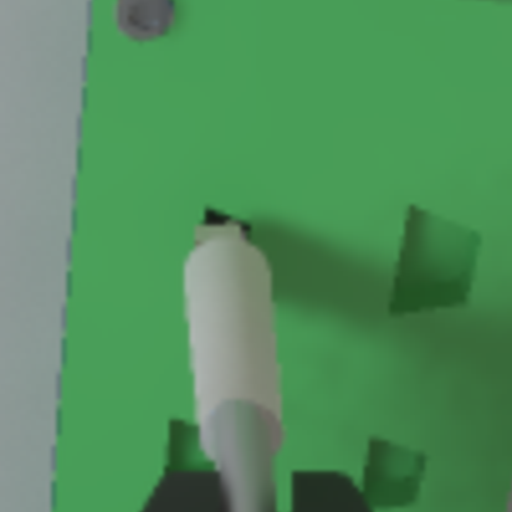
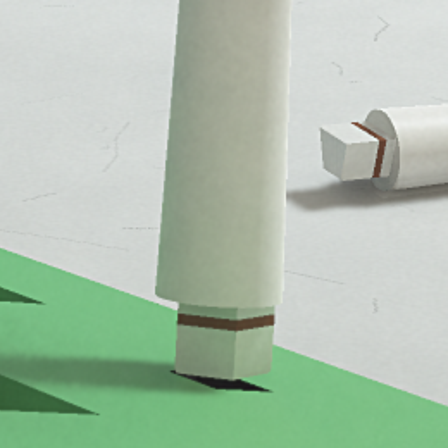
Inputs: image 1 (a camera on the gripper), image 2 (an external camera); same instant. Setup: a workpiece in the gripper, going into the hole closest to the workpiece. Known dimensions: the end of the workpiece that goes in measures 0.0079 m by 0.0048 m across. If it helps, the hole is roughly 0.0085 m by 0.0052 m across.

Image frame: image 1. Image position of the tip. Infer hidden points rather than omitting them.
(224, 246)
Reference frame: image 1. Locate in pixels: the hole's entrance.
(224, 242)
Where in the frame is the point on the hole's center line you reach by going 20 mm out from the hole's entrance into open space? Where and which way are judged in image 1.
(223, 333)
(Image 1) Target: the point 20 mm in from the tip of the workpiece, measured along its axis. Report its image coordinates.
(234, 354)
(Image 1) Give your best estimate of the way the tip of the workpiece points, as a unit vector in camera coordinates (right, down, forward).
[-0.07, -0.56, 0.83]
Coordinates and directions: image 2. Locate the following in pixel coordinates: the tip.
(214, 372)
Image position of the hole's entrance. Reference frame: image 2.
(214, 379)
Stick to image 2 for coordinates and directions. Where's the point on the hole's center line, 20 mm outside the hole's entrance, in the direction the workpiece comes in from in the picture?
(259, 132)
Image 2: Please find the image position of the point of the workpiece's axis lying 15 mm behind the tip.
(225, 185)
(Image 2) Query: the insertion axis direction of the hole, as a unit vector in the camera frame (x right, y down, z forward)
[-0.16, 0.97, 0.20]
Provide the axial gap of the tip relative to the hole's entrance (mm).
0.5
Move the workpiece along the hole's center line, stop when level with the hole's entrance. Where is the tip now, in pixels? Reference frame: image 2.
(213, 378)
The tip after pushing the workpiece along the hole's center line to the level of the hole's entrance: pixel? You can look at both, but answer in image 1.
(224, 243)
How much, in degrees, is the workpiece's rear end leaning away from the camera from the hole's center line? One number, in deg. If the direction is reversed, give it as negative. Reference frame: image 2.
1.0
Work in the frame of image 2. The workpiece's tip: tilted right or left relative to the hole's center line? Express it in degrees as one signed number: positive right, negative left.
6.8
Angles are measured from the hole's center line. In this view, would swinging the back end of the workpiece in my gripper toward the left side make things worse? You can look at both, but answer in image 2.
Yes
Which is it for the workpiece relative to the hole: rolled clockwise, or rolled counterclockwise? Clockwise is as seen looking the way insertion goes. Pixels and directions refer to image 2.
counterclockwise
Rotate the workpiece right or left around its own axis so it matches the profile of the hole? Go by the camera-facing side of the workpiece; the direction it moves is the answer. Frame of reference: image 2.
left
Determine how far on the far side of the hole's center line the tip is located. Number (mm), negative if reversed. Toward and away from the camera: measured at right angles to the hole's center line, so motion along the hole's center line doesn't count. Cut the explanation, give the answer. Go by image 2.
0.1
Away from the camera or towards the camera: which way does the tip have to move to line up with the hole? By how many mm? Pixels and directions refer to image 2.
0.1 mm towards
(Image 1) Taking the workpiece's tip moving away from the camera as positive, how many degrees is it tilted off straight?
-6.2°
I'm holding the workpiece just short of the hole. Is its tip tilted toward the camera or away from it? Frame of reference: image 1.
Toward the camera.
